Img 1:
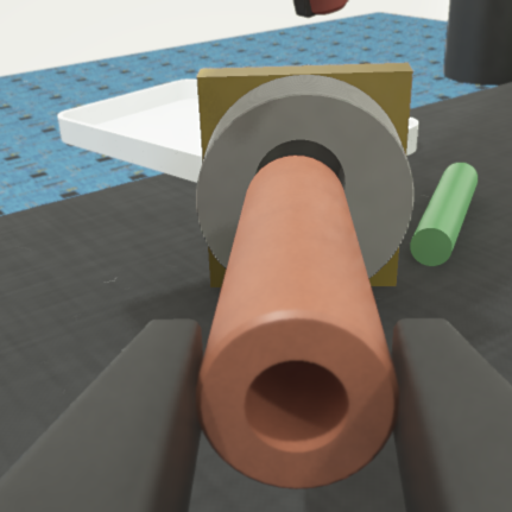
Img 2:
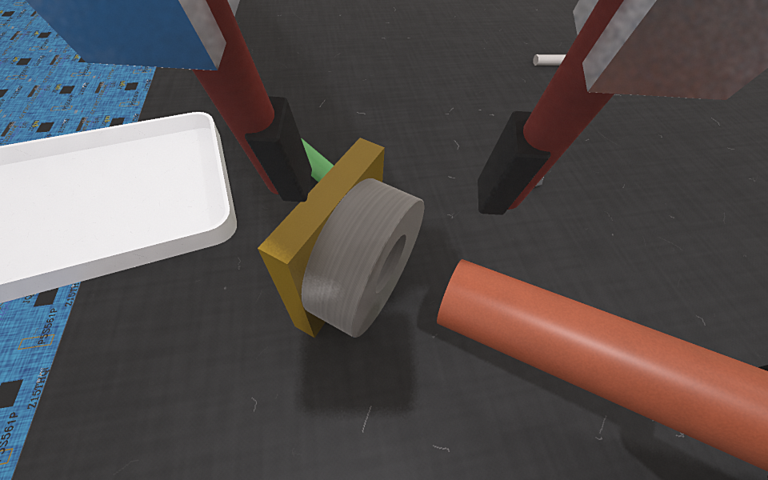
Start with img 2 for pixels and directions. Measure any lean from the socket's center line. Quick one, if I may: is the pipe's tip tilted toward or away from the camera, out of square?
Away

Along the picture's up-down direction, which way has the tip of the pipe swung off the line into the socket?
Downward

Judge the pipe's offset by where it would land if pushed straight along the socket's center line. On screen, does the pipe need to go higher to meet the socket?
No

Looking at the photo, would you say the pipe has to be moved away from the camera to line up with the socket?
Yes

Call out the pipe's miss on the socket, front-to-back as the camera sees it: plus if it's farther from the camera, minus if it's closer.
-3.9 mm

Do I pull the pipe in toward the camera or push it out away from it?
Push it out away from the camera, 3.9 mm.
